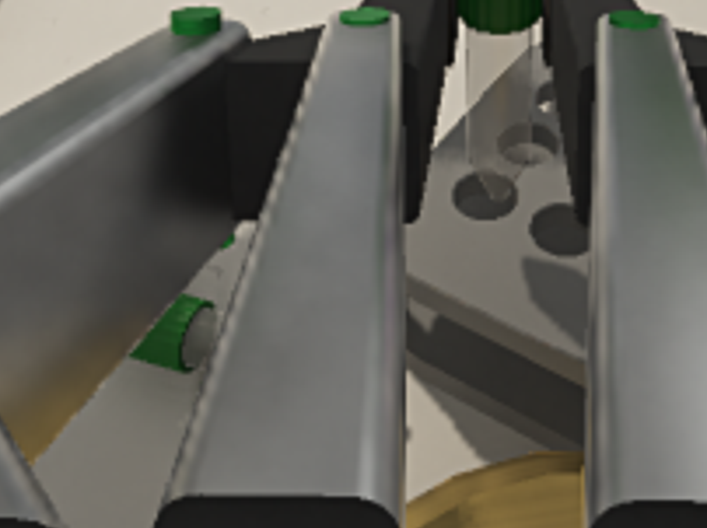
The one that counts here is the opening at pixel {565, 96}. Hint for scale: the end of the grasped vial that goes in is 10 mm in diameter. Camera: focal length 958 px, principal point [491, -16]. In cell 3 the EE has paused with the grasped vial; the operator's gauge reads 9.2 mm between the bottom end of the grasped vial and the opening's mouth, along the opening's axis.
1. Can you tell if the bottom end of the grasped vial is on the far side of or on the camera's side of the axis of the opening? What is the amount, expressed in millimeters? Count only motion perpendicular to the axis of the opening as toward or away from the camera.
camera's side, 37 mm

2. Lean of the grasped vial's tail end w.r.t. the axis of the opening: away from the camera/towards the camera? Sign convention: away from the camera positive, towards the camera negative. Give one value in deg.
2

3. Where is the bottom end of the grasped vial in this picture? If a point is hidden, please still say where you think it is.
[498, 195]

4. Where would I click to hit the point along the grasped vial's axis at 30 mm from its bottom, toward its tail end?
[499, 45]

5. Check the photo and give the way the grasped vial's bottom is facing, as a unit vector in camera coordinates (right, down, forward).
[0.00, 0.86, 0.51]

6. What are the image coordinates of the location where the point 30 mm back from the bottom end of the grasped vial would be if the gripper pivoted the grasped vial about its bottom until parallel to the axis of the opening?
[499, 50]

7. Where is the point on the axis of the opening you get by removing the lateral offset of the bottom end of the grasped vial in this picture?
[567, 60]

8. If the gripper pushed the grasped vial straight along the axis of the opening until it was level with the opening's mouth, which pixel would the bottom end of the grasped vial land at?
[498, 234]
